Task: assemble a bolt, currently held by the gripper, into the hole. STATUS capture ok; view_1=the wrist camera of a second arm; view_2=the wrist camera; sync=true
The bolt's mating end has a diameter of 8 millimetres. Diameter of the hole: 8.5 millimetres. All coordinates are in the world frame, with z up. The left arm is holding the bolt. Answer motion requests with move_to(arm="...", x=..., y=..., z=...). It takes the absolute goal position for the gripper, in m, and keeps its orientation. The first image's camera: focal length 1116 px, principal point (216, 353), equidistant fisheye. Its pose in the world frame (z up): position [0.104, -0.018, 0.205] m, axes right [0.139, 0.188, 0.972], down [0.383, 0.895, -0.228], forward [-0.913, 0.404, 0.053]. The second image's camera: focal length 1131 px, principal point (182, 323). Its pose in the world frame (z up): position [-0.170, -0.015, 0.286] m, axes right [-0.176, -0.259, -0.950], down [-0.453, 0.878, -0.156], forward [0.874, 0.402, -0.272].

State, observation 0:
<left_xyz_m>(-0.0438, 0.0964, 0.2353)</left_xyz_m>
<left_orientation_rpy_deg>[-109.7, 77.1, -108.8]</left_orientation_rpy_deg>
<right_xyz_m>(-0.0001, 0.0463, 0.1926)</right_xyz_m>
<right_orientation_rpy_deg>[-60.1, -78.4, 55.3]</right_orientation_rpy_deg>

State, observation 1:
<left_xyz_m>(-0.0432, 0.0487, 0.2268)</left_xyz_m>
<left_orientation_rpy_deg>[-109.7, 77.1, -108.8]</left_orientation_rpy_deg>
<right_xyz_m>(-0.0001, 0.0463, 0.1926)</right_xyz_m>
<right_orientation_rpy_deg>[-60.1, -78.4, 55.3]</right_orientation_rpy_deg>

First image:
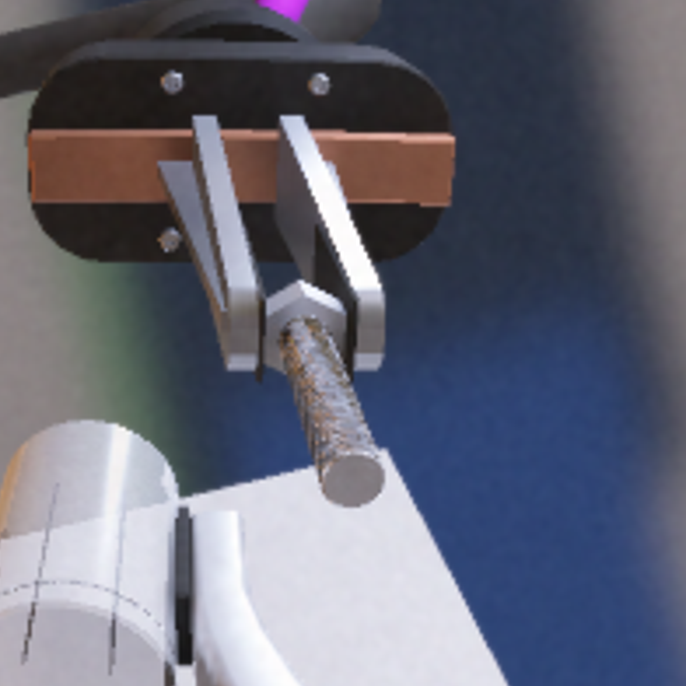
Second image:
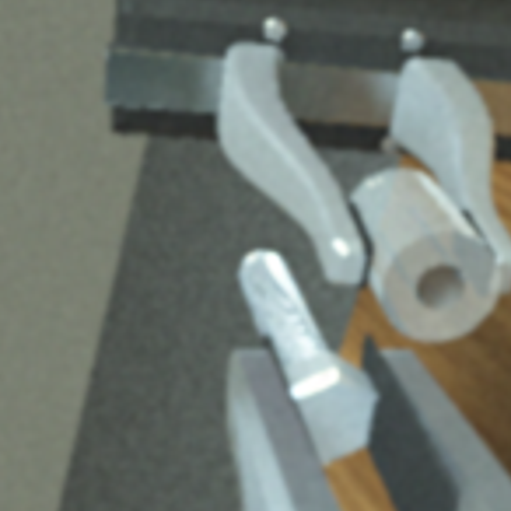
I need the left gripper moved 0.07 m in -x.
move_to(arm="left", x=-0.1132, y=0.0487, z=0.2268)
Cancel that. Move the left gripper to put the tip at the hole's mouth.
move_to(arm="left", x=-0.0462, y=0.0444, z=0.1967)
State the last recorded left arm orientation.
[-109.7, 77.1, -108.8]
